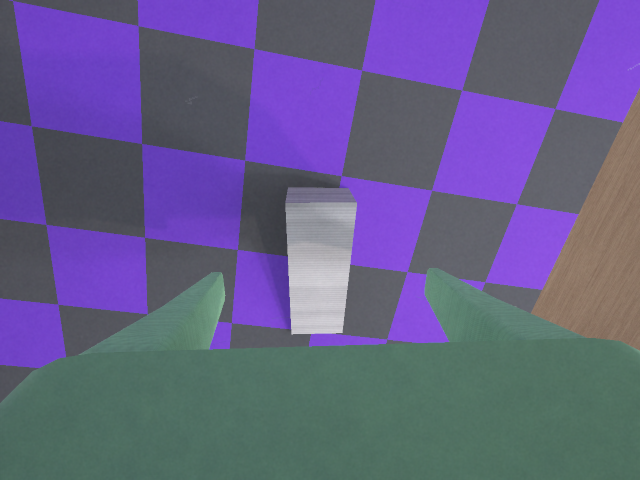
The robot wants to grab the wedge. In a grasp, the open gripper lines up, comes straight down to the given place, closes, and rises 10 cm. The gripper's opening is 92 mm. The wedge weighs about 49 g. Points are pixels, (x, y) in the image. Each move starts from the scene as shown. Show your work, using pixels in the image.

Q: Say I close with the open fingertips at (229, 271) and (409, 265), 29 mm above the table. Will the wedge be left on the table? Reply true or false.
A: Way in: clear.
Between the pads: nothing. They close 6 mm short of it.
Answer: true

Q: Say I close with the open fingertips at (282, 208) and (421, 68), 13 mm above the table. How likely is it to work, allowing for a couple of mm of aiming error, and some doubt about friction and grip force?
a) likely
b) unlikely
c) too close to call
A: Way in: a finger hits the wedge at (286, 221).
Answer: b

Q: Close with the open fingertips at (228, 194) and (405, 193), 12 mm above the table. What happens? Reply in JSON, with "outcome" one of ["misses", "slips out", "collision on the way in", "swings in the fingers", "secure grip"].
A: Way in: clear.
The fingers overlap it by 19 mm from their tips.
Width at the pads: 32 mm
Once gripped, the pads press on it head-on.
Weight: about 49 g
Center of mass: (318, 253), 33 mm horizontally from the middle of where it's gripped
The pads can hold that.
Answer: {"outcome": "secure grip"}

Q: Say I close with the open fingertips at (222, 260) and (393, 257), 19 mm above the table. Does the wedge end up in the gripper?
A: Way in: clear.
The fingers overlap it by 4 mm from their tips.
Width at the pads: 32 mm
Once gripped, the pads press on it head-on.
Weight: about 49 g
Center of mass: (318, 253), 1 mm horizontally from the middle of where it's gripped
The pads can hold that.
Answer: Yes

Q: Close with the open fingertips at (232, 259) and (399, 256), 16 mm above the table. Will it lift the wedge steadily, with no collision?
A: Way in: clear.
The fingers overlap it by 7 mm from their tips.
Width at the pads: 32 mm
Once gripped, the pads press on it head-on.
Weight: about 49 g
Center of mass: (318, 253), 0 mm horizontally from the middle of where it's gripped
The pads can hold that.
Answer: Yes.

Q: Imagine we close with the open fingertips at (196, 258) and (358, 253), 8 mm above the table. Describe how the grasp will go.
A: Way in: clear.
The fingers overlap it by 15 mm from their tips.
Width at the pads: 33 mm
Once gripped, the pads press on it head-on.
Weight: about 49 g
Center of mass: (318, 253), 2 mm horizontally from the middle of where it's gripped
The pads can hold that.
Answer: It's held firmly, and lifts cleanly.

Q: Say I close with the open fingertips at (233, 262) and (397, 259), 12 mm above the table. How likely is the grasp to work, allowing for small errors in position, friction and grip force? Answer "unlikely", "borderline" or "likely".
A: Way in: clear.
The fingers overlap it by 9 mm from their tips.
Width at the pads: 32 mm
Once gripped, the pads press on it head-on.
Weight: about 49 g
Center of mass: (318, 253), 4 mm horizontally from the middle of where it's gripped
The pads can hold that.
Answer: likely

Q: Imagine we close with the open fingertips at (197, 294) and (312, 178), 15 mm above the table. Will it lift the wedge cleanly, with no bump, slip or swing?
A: Way in: clear.
The fingers overlap it by 16 mm from their tips.
They meet a corner or a slope.
That's too steep for friction to hold.
Answer: No
